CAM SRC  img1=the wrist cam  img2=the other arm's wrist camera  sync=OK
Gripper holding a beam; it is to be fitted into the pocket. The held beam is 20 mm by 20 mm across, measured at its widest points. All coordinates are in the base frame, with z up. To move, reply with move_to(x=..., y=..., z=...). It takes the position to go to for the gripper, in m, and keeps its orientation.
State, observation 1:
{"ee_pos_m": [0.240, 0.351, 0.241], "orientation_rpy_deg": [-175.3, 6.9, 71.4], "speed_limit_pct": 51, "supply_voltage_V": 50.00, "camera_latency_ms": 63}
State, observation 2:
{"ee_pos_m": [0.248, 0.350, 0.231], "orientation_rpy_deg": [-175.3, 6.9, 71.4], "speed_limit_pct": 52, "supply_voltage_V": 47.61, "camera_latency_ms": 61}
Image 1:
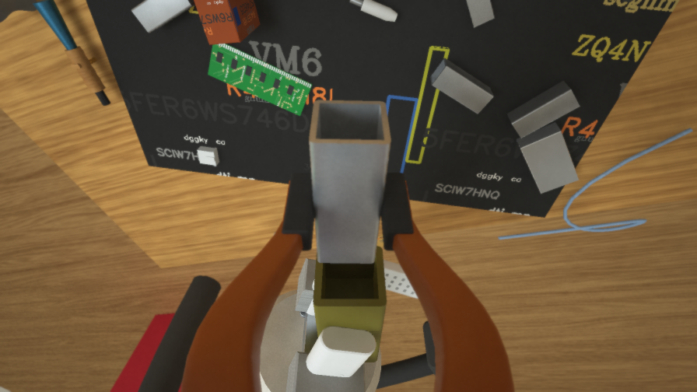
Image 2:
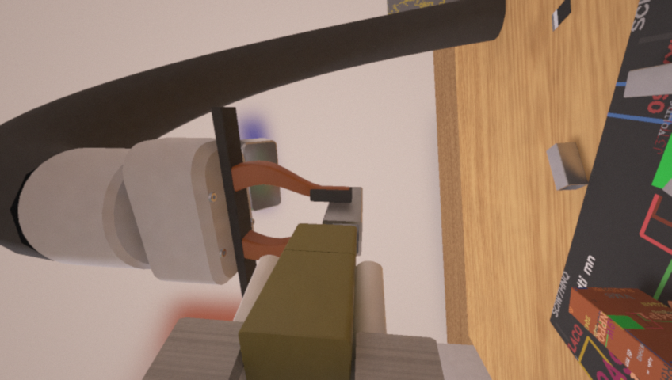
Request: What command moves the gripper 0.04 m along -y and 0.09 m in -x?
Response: move_to(x=0.158, y=0.310, z=0.231)
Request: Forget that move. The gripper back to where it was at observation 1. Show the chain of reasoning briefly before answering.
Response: Now at [0.248, 0.350, 0.231]
Move by [-0.008, 0.001, 0.010]
x: 0.248 - 0.008 = 0.240
y: 0.350 + 0.001 = 0.351
z: 0.231 + 0.010 = 0.241
Final answer: move_to(x=0.240, y=0.351, z=0.241)
